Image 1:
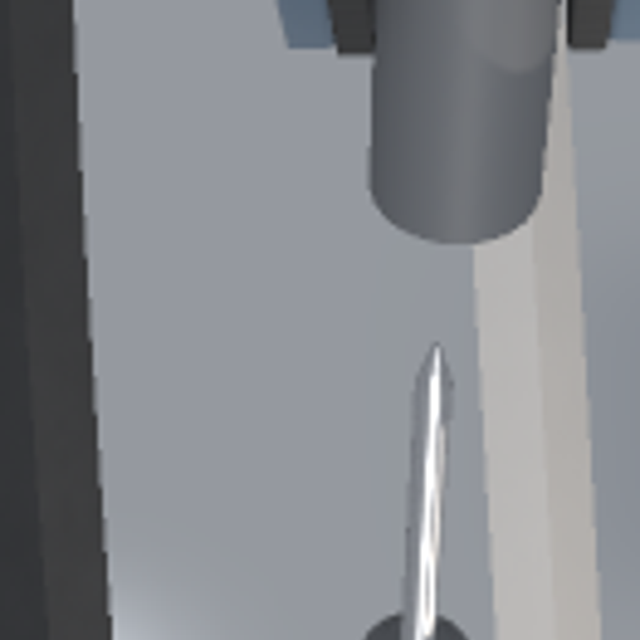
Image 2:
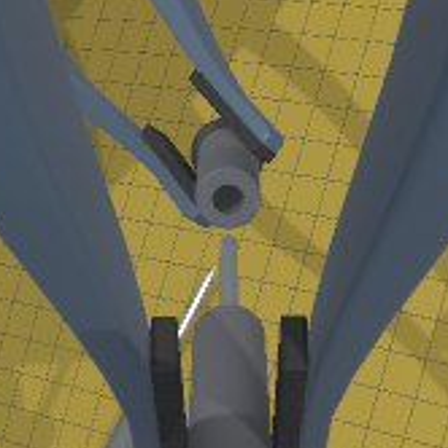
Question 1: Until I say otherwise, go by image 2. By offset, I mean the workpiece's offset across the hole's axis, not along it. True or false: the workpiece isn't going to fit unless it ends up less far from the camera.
True
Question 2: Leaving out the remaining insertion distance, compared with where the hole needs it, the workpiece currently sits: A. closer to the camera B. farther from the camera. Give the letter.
B
